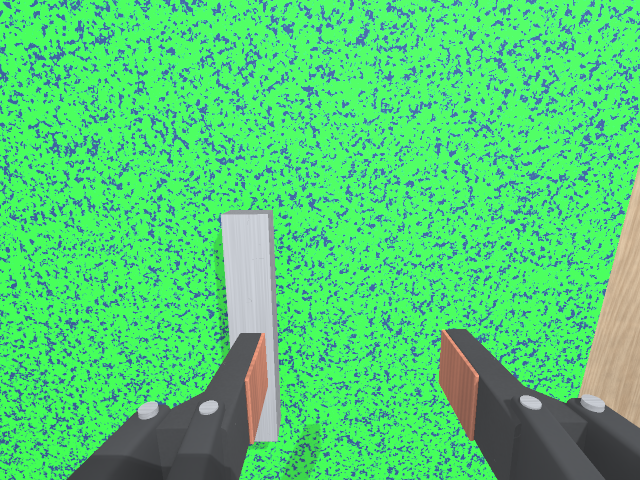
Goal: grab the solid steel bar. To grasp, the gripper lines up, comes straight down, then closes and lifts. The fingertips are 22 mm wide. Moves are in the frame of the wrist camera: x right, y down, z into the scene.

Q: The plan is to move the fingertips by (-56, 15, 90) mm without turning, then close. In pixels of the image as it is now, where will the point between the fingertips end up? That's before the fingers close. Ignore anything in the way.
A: (252, 332)

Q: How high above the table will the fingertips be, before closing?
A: 18 mm

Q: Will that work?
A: Yes.
